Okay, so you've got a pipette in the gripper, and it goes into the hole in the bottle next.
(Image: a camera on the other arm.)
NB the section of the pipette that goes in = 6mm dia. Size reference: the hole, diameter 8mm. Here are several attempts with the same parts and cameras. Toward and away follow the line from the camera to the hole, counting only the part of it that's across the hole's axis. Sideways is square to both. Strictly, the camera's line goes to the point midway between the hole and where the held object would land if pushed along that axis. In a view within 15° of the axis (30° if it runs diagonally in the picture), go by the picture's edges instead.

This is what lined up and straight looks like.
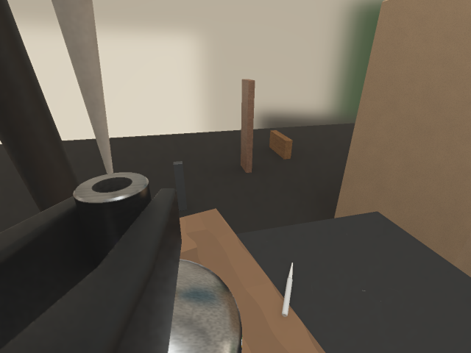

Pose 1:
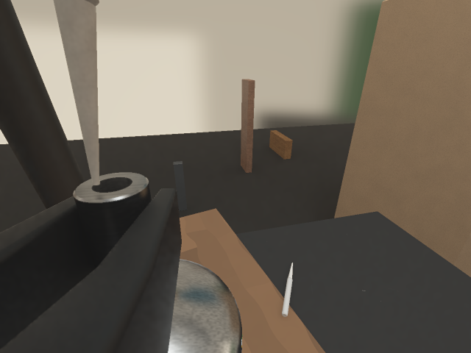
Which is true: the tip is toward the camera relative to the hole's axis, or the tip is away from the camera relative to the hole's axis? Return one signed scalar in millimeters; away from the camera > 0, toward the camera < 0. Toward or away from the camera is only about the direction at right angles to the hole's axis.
-2.1

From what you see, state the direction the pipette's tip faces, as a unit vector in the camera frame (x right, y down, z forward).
[-0.05, 0.96, 0.26]

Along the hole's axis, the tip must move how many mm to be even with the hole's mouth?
1.5 mm
